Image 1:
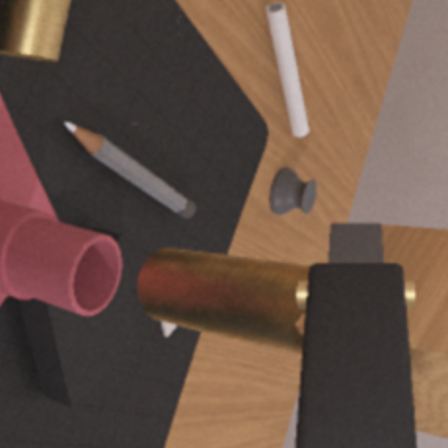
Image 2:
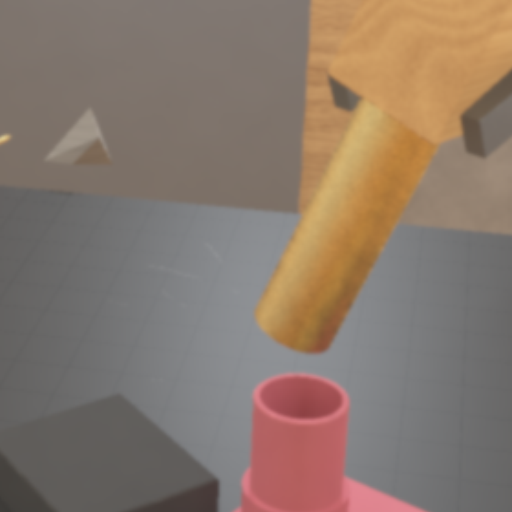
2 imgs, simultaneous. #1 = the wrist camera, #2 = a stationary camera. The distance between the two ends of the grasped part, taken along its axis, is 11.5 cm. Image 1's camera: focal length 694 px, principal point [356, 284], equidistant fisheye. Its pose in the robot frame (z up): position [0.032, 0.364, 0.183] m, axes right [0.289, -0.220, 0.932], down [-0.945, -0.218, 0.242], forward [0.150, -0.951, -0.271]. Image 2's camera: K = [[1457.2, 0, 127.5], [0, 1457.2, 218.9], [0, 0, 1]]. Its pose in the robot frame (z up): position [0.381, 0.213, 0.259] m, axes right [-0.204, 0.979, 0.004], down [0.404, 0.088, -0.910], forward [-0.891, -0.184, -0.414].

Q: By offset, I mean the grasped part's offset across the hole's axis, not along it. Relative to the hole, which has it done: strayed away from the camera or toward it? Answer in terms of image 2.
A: toward
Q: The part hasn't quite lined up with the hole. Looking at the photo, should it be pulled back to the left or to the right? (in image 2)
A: It should be pulled back to the right.
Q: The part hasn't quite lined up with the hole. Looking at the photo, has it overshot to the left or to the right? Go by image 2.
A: It has overshot to the left.
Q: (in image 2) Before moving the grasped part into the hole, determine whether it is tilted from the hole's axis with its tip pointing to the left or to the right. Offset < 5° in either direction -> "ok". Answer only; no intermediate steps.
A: left
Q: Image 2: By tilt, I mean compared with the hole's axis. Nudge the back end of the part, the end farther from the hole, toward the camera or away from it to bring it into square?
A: Away from it
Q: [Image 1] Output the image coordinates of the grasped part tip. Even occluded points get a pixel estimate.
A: [167, 284]
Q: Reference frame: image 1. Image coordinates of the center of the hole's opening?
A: [97, 276]
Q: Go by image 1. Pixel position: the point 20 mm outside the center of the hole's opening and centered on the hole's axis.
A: [149, 292]
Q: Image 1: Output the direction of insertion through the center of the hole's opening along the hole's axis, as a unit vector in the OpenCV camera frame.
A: [-0.93, -0.24, 0.27]
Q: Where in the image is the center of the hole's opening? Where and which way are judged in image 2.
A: [301, 397]
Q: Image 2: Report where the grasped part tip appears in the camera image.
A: [292, 326]
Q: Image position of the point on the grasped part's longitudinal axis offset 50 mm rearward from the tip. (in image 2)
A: [375, 168]
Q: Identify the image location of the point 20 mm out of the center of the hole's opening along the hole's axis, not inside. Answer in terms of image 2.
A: [305, 331]
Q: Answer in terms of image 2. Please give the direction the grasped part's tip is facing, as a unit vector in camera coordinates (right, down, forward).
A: [-0.35, 0.80, 0.48]
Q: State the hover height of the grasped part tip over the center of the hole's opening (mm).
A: 23.3 mm
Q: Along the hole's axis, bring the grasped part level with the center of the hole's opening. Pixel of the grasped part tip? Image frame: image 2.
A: [288, 403]
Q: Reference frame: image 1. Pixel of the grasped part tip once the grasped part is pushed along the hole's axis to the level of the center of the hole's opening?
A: [106, 266]
